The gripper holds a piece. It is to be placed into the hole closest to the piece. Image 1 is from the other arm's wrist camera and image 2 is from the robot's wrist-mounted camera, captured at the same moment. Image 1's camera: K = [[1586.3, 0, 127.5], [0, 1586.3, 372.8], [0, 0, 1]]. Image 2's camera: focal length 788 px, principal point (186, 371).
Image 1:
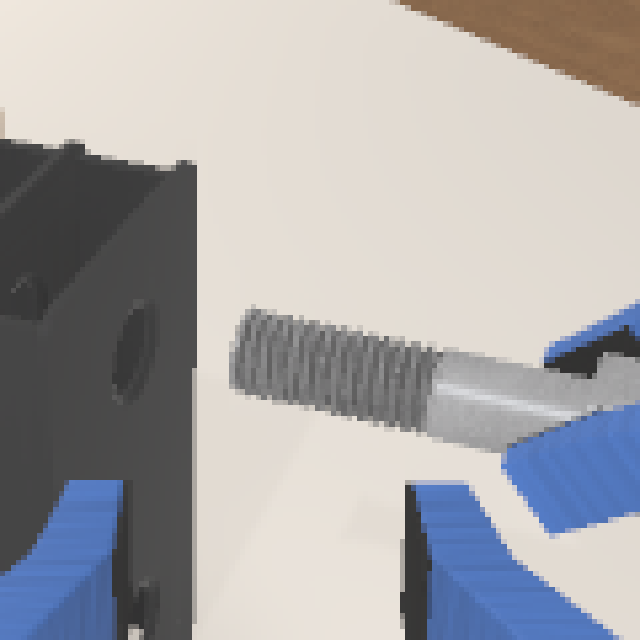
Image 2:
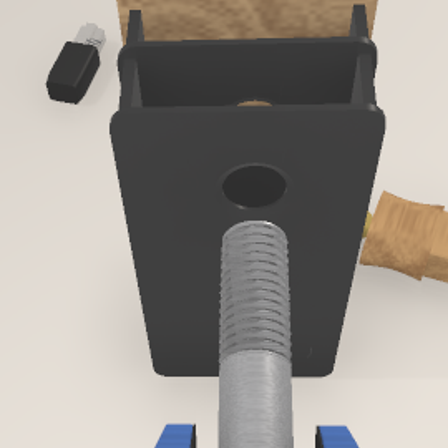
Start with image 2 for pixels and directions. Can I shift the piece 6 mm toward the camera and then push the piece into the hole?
No. That move goes the wrong way. Shift the piece 6 mm away from the camera. Then push it straight in.

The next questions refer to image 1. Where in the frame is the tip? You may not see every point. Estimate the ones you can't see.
(243, 349)

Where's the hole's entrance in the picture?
(136, 352)

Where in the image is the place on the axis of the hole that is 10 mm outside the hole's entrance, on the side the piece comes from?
(186, 364)

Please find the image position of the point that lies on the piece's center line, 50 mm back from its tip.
(526, 412)

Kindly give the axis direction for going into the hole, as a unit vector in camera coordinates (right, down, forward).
[-0.92, -0.22, 0.34]

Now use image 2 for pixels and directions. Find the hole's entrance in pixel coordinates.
(254, 191)

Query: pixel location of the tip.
(254, 240)

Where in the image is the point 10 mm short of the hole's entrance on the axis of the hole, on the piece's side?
(254, 221)

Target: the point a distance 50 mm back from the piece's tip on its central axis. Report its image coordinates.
(255, 430)

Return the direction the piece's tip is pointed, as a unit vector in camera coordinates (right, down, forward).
[0.04, -0.87, 0.49]

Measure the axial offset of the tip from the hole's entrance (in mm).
21 mm

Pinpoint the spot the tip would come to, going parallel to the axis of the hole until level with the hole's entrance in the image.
(253, 175)

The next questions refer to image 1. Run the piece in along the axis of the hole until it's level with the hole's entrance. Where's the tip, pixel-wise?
(135, 325)
